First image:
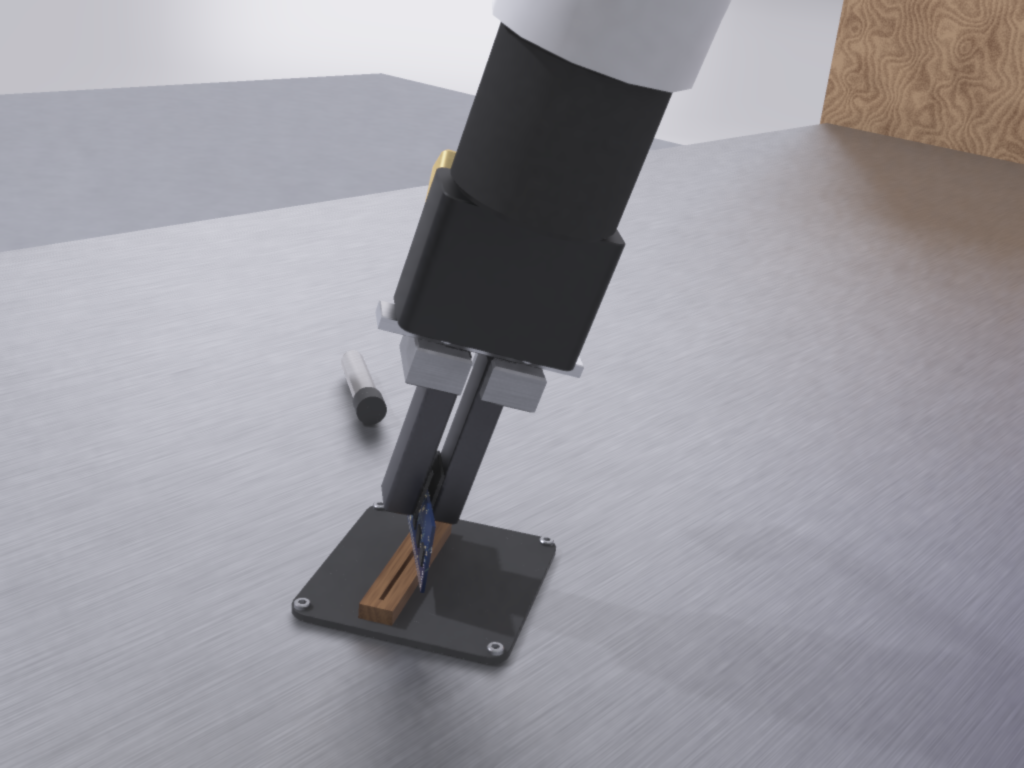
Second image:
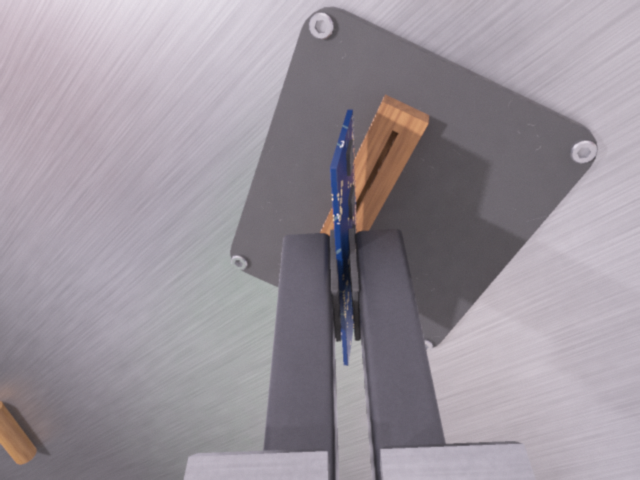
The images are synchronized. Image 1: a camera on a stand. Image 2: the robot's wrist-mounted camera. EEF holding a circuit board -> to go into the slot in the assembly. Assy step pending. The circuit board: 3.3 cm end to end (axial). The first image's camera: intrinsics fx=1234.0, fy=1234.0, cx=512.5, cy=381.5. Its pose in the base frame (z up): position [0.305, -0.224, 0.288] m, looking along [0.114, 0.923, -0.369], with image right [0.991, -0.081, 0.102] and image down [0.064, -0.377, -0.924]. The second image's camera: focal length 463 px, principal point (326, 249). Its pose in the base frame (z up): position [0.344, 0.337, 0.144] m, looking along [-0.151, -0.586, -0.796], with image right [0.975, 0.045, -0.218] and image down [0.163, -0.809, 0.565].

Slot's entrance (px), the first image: (408, 559)
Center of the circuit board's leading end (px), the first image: (413, 545)
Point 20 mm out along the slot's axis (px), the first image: (412, 518)
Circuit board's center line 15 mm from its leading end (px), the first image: (418, 516)
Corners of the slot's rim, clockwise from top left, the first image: (430, 523), (434, 524), (384, 599), (379, 598)
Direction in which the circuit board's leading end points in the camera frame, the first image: [-0.17, 0.89, 0.42]
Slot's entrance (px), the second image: (348, 222)
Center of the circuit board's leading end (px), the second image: (353, 214)
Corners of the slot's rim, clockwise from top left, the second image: (390, 133), (397, 136), (316, 291), (311, 289)
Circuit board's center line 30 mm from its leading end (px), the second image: (342, 276)
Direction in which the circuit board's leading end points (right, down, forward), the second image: [0.15, -0.63, 0.76]
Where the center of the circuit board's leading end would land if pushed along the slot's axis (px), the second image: (355, 209)
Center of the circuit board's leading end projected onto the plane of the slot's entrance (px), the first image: (413, 552)
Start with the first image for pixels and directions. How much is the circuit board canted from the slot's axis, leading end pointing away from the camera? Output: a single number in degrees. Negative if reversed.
3.6
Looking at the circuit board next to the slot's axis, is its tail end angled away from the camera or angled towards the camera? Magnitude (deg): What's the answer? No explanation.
Towards, 3.6°
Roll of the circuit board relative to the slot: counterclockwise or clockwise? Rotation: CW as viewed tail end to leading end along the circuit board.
Counterclockwise
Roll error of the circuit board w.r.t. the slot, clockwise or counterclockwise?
Counterclockwise
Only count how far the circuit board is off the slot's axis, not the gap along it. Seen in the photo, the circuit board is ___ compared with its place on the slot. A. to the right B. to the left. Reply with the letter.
A
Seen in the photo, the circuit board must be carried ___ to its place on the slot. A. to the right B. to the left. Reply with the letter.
B
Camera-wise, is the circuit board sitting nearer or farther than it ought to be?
farther
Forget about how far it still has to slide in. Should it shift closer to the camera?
Yes
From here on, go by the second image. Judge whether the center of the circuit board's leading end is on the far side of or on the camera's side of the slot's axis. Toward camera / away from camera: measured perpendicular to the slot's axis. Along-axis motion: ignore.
Camera's side
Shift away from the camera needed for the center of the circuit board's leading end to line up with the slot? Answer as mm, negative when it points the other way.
6.1
